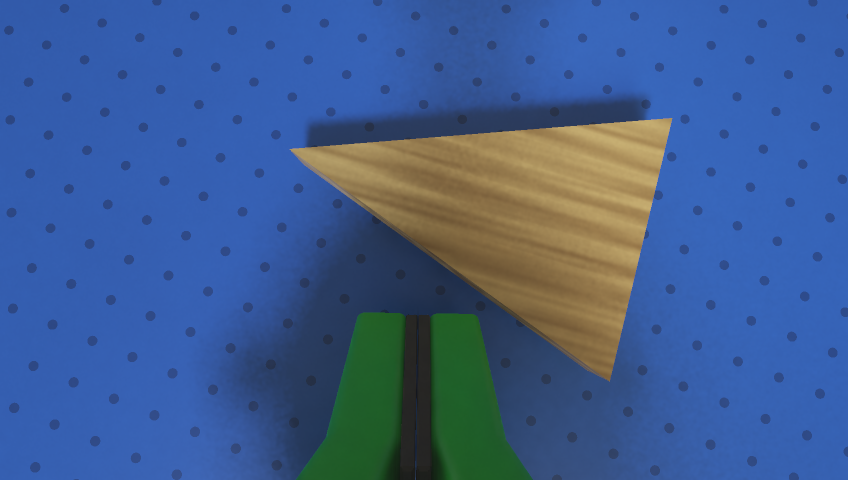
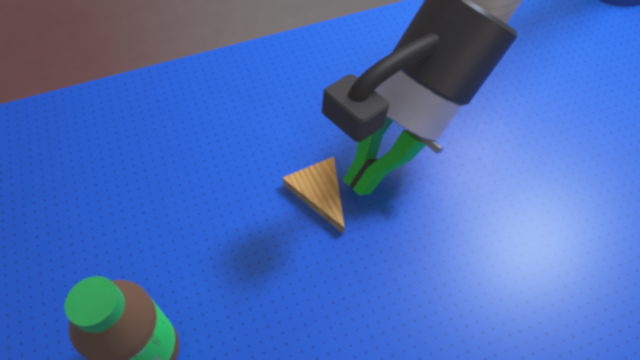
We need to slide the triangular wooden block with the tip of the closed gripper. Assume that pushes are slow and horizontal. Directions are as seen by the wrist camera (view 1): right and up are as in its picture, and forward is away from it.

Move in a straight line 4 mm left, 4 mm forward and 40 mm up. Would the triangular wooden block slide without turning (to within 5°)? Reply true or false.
false

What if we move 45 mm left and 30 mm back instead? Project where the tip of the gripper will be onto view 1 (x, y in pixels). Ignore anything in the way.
[77, 400]

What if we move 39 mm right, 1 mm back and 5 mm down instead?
[620, 380]
